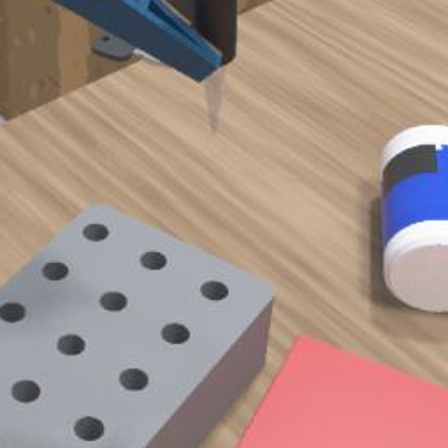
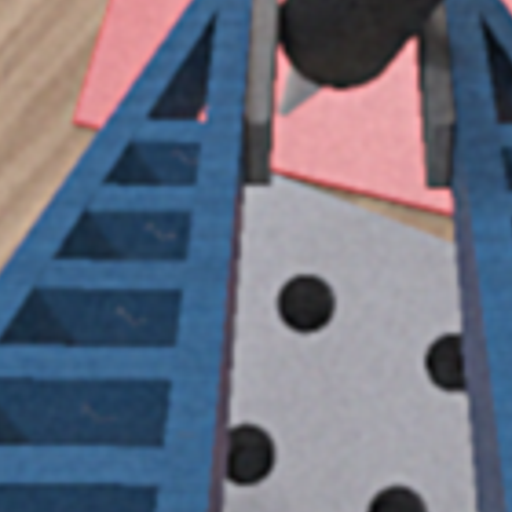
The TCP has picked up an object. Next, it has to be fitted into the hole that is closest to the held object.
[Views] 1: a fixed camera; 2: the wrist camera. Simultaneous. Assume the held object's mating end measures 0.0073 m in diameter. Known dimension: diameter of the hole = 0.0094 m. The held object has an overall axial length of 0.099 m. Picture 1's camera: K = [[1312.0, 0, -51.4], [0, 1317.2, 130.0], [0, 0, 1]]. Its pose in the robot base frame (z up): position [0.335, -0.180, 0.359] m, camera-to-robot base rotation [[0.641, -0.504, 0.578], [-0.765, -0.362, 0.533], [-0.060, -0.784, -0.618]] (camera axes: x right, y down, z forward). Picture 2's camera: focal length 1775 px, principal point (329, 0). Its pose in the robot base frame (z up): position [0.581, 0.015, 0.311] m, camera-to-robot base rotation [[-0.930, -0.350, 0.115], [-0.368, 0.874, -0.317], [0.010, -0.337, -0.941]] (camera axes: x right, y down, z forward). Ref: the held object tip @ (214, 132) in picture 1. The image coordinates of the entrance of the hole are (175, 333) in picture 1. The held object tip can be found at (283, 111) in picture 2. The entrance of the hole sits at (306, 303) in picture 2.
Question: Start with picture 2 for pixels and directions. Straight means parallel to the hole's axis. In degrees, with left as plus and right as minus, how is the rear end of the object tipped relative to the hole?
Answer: -10°
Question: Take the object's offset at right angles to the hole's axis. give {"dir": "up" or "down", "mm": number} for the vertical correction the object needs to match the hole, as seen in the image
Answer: {"dir": "down", "mm": 7}
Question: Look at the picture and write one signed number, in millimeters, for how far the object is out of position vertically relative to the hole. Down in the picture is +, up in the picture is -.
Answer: -7 mm
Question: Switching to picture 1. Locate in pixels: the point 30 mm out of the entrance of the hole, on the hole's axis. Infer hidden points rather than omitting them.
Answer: (179, 267)
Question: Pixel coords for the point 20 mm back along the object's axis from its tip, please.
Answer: (213, 84)
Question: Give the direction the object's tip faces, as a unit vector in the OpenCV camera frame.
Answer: [0.15, 0.67, 0.72]
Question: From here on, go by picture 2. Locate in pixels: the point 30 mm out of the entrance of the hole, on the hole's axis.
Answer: (305, 265)
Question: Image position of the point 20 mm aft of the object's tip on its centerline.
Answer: (315, 64)
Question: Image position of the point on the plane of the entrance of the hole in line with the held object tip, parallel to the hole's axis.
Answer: (291, 259)
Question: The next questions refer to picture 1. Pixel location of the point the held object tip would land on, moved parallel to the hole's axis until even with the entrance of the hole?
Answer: (197, 332)
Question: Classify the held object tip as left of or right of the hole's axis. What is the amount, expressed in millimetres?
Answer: 7 mm right
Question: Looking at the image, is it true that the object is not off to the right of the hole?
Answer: No
